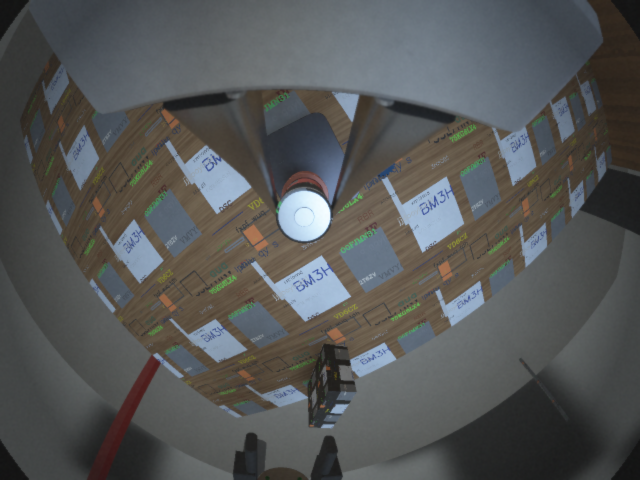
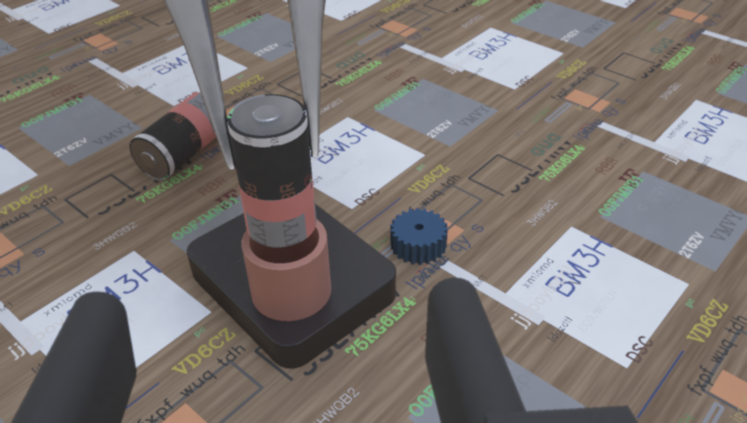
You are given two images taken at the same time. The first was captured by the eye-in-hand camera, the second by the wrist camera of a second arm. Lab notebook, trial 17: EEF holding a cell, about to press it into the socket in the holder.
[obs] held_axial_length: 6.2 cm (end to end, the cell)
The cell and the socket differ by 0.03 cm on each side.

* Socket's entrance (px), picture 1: [305, 196]
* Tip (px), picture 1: [304, 198]
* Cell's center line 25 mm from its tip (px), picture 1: [304, 204]
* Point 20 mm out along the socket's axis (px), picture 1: [304, 200]
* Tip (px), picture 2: [281, 223]
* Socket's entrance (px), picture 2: [284, 238]
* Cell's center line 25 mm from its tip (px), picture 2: [276, 182]
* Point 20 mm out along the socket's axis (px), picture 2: [279, 207]
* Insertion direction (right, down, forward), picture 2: [0.02, 0.75, 0.66]
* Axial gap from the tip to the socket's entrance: 10 mm
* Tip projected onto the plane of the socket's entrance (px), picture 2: [283, 238]
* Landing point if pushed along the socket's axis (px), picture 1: [304, 196]

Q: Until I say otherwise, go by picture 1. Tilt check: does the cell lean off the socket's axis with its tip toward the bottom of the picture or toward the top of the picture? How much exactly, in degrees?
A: 0°

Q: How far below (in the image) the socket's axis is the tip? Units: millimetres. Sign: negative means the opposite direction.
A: 0

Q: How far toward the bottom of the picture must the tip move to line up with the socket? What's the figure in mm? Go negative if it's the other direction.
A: 0
